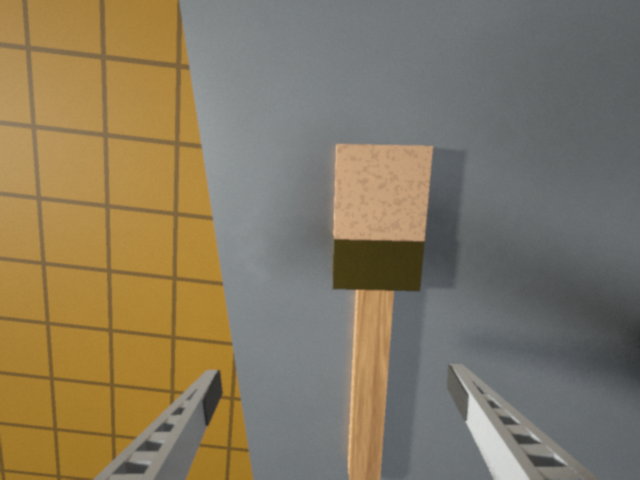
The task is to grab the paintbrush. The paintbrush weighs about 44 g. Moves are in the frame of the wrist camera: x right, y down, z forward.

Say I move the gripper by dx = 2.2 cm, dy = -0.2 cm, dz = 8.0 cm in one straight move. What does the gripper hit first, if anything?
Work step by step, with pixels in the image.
Path of the gripper's tip: (333, 378) to (365, 320)
Height above the table: 7.0 cm to -0.9 cm
After 7.4 cm, a finger hits the table at (435, 315).
Answer: The table

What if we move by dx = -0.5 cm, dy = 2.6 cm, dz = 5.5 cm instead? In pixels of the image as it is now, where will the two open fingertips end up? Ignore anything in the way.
(241, 387) and (397, 384)

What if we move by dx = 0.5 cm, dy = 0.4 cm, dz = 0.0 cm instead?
(235, 392) and (461, 387)

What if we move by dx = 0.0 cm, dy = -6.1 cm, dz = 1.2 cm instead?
(230, 212) and (436, 205)

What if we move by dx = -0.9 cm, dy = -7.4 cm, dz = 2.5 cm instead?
(218, 185) and (405, 178)

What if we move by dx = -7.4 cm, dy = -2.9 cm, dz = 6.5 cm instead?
(119, 278) and (265, 274)

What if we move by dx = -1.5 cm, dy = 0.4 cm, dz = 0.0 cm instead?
(181, 393) and (405, 388)
